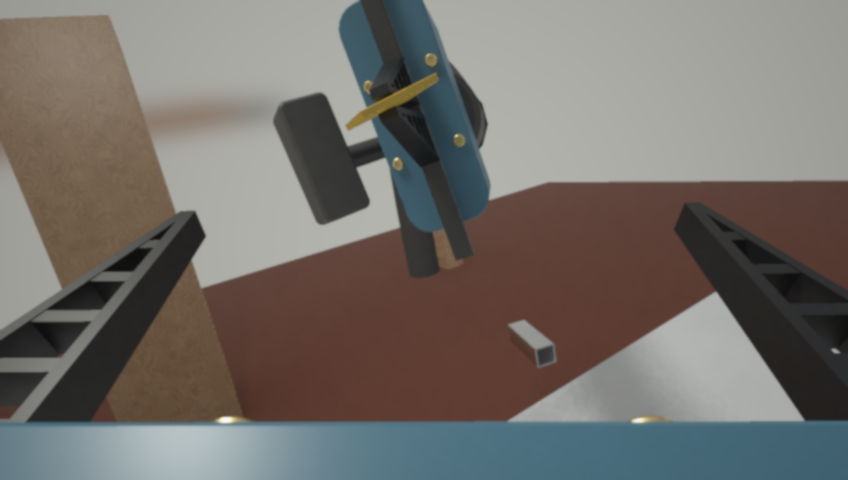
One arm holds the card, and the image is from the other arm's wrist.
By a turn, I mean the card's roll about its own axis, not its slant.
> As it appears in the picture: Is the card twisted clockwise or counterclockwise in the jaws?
counterclockwise
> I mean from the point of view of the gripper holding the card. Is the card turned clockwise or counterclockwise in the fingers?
clockwise
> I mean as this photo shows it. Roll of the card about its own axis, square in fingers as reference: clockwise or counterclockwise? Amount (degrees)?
counterclockwise, 8 degrees
